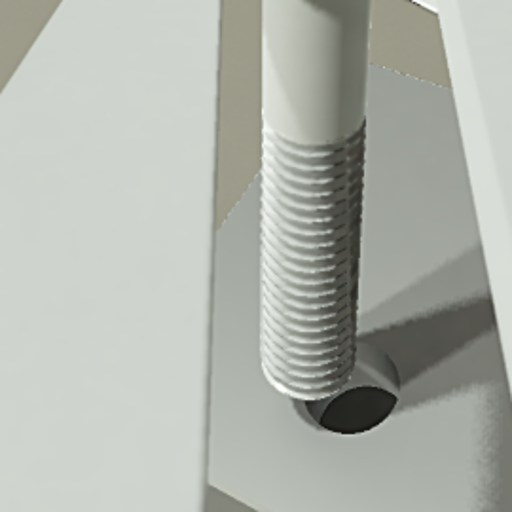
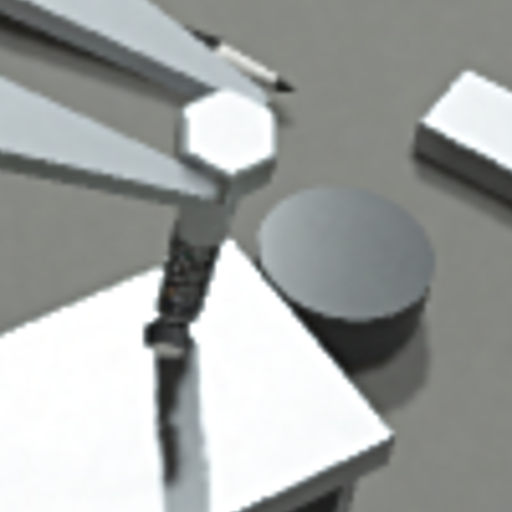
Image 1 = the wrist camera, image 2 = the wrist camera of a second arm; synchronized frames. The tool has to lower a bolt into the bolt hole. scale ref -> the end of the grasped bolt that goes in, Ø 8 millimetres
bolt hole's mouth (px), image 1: (351,386)
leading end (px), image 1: (307,362)
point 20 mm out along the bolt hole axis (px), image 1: (308,242)
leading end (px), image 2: (178,306)
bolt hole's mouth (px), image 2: (166,336)
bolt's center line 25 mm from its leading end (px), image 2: (200,230)
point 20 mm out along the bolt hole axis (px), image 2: (177,249)
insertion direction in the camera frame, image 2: [-0.06, 0.50, 0.86]
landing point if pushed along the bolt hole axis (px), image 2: (176,323)
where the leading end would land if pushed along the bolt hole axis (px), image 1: (315,388)
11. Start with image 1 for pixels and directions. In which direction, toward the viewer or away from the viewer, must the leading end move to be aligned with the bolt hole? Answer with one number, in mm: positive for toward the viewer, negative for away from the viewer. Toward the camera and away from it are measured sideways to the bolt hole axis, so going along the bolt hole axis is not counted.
0.9
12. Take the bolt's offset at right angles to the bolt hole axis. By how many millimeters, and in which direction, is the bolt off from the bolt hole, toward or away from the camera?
0.9 mm away from the camera
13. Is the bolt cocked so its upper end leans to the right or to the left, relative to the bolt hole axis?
right
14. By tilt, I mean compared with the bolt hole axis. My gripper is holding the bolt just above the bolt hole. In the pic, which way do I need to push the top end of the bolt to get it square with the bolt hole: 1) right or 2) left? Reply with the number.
2
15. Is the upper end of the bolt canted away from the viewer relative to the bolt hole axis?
yes
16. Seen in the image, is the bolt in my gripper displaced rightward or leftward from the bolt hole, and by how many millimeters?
Leftward, 2.9 mm
